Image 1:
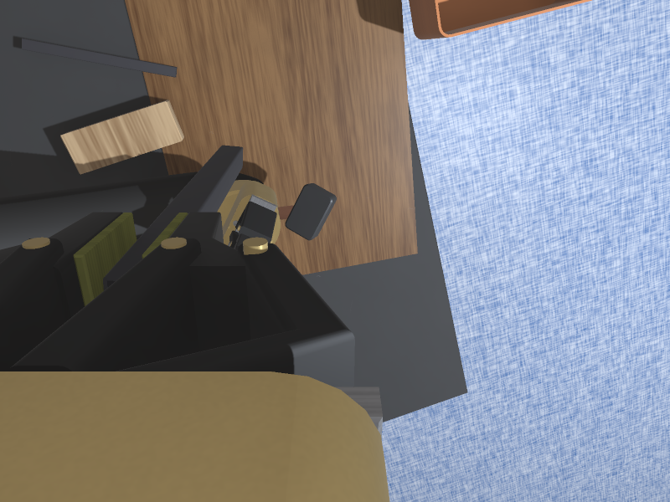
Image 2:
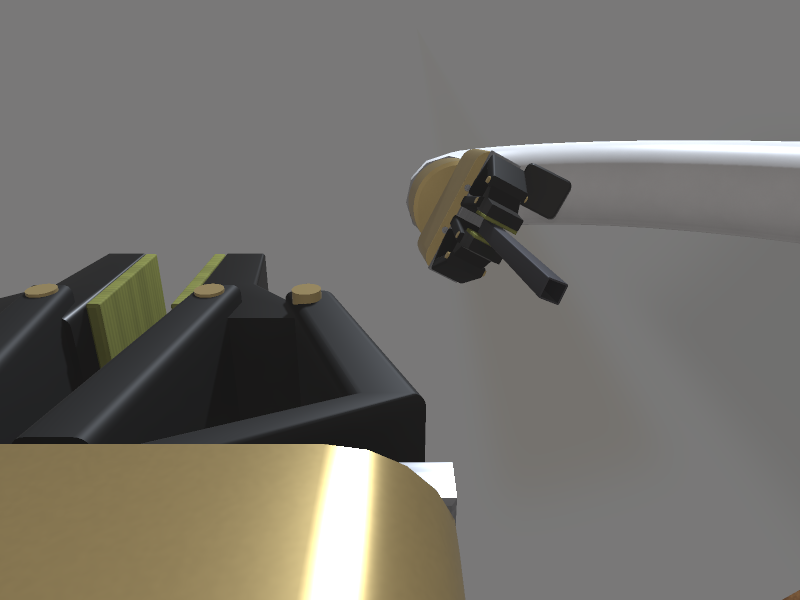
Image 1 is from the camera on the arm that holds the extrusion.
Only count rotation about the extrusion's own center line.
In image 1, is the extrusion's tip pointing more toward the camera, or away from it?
Away
